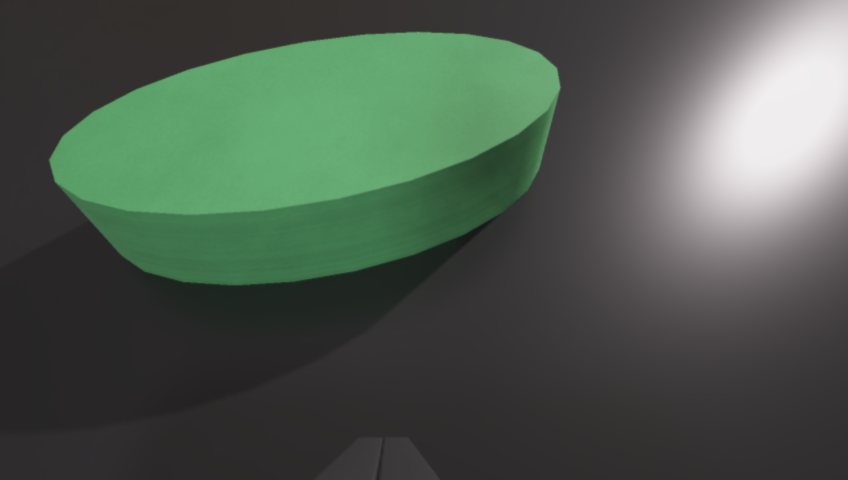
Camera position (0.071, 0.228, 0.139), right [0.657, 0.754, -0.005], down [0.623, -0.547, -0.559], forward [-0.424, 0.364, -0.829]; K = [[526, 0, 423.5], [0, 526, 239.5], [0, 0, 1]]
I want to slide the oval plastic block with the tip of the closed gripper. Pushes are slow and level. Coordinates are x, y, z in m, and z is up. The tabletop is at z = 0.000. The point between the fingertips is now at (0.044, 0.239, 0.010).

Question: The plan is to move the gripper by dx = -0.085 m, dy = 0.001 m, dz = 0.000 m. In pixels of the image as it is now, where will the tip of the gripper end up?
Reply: (211, 223)

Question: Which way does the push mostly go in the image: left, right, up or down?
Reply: up

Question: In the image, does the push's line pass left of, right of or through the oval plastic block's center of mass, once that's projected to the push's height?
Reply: Left of it

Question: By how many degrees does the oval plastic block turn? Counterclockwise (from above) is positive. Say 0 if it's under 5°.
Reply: -16

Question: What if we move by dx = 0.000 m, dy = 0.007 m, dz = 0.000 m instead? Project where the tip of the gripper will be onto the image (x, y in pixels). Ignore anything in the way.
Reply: (408, 428)
